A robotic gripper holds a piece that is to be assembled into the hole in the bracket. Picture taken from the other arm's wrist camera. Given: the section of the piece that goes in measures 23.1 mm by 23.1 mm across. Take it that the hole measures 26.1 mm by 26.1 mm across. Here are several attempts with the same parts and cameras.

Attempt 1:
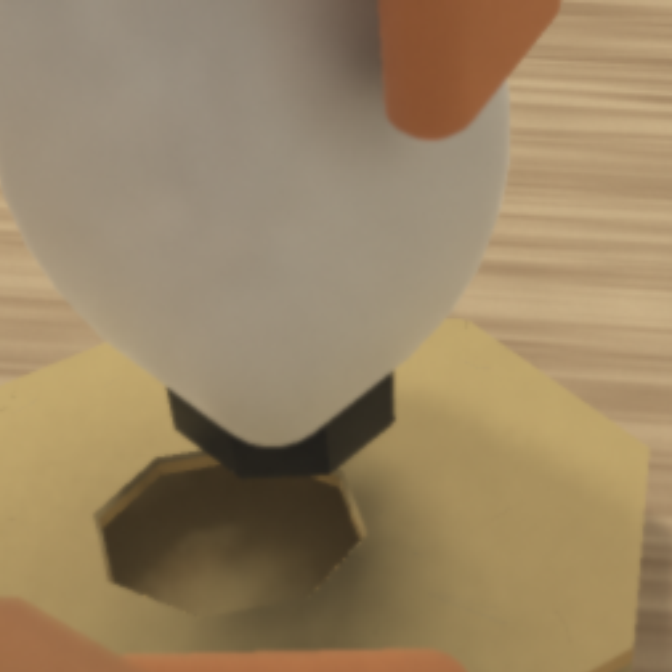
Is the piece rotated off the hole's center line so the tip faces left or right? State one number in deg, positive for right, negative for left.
2.2
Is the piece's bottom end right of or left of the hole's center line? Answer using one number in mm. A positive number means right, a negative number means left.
7.3
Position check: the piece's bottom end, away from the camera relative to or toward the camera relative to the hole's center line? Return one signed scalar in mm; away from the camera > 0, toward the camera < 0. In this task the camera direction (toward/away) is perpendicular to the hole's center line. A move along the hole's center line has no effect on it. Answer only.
10.8
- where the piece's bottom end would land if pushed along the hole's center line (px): (291,456)

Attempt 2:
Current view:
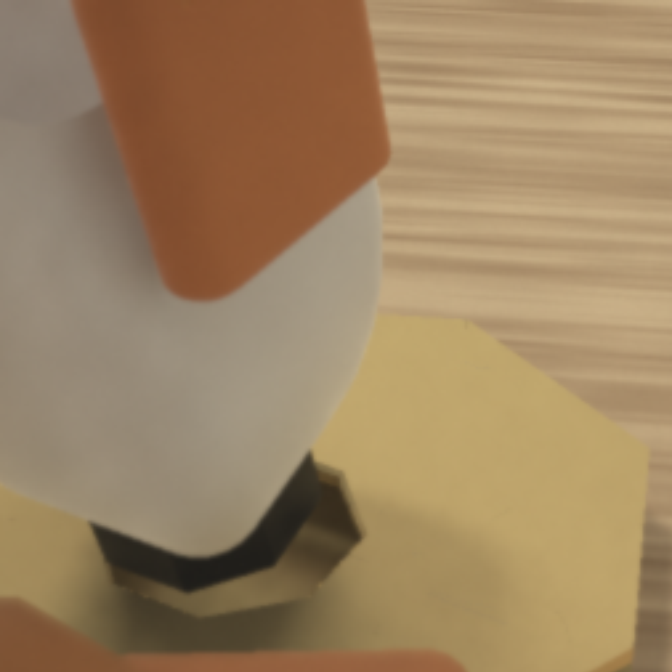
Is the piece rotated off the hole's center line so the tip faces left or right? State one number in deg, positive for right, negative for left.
8.0
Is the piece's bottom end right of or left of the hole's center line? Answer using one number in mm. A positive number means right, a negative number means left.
-2.0
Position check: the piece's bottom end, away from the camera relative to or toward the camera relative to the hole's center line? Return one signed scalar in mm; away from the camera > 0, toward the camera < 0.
0.4
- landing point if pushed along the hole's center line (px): (210,523)

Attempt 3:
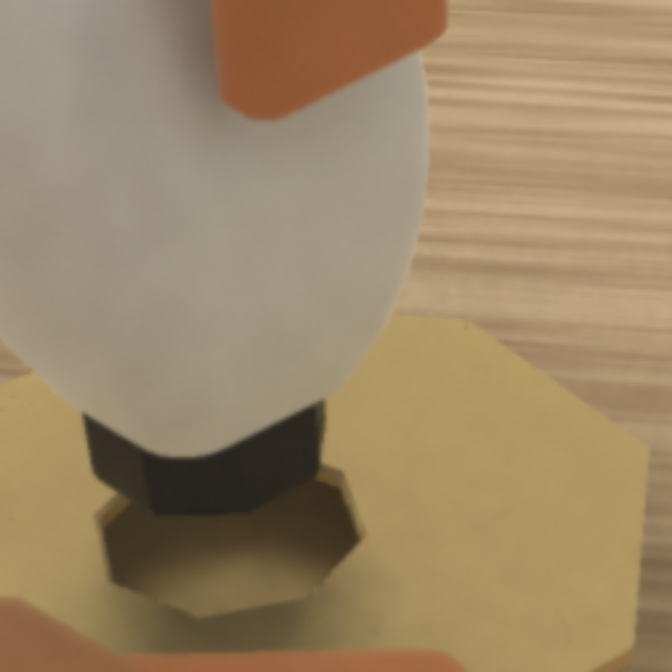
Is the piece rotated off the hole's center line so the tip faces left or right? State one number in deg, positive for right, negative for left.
0.5
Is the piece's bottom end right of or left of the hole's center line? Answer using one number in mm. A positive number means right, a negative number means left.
-0.9
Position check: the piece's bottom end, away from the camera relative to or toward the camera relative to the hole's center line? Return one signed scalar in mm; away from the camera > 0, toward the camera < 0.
2.5
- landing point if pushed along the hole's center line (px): (219,510)

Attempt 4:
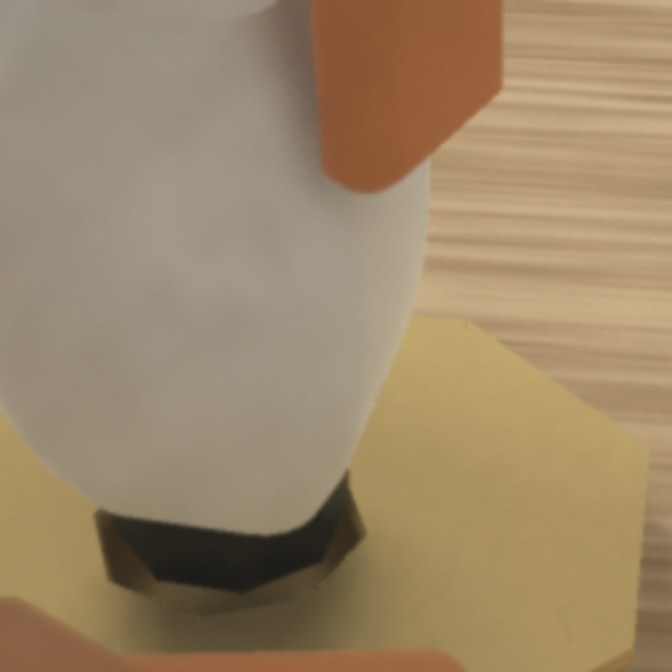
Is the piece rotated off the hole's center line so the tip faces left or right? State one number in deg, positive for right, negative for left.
0.0
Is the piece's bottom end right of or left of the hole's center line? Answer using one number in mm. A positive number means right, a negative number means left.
0.4
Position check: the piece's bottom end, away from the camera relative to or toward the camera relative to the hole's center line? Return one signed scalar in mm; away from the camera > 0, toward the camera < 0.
0.5
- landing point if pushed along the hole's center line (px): (232,521)
